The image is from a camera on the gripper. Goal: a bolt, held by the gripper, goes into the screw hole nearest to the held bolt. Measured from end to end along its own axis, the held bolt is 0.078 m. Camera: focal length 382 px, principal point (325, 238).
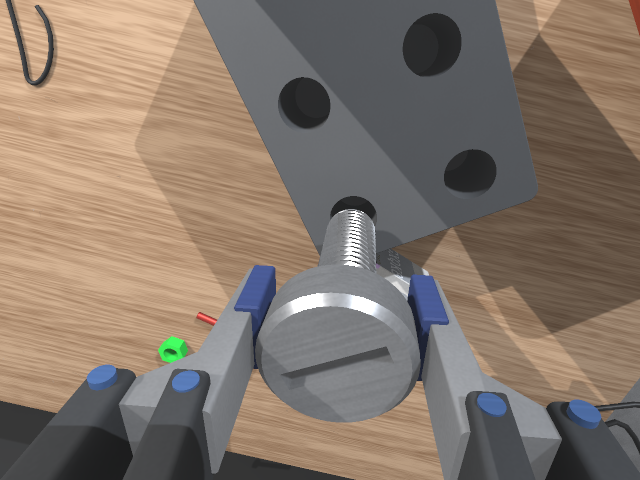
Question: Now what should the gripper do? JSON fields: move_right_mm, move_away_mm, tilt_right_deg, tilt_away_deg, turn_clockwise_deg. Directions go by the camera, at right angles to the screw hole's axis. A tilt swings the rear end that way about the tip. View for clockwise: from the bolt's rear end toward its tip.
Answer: {"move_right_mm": 0.6, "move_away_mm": -0.5, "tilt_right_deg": 1, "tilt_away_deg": 0, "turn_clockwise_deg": 0}
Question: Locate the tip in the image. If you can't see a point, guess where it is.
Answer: (351, 230)
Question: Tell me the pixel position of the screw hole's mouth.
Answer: (353, 218)
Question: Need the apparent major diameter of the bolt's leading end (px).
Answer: 44 px
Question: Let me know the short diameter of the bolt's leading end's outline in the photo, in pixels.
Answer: 40 px
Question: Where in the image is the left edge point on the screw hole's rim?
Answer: (329, 217)
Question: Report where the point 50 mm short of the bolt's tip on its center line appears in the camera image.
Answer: (343, 299)
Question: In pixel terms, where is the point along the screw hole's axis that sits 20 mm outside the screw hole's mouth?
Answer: (352, 237)
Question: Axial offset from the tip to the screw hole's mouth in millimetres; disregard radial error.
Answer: 12 mm
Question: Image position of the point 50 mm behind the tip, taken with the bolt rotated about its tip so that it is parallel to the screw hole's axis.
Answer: (347, 299)
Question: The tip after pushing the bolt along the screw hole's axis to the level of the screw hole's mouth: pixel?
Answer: (351, 219)
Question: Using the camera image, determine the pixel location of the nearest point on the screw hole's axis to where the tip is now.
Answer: (352, 229)
